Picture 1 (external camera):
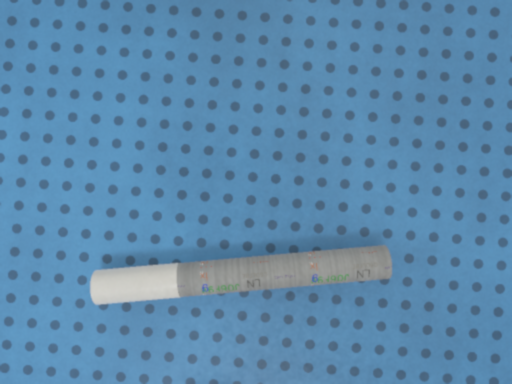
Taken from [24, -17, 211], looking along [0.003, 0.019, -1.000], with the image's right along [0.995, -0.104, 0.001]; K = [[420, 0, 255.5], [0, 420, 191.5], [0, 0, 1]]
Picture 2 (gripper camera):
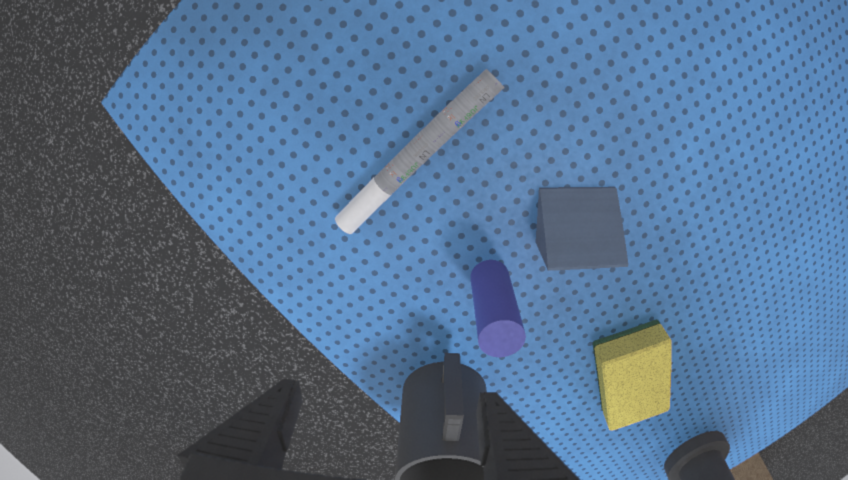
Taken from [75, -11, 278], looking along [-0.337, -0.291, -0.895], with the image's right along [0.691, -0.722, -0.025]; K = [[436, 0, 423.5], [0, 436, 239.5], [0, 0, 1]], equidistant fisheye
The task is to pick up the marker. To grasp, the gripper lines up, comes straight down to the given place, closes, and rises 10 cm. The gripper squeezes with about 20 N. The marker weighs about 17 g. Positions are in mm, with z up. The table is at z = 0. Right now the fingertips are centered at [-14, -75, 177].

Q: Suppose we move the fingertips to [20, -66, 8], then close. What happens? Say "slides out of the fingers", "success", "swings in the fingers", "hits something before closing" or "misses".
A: hits something before closing
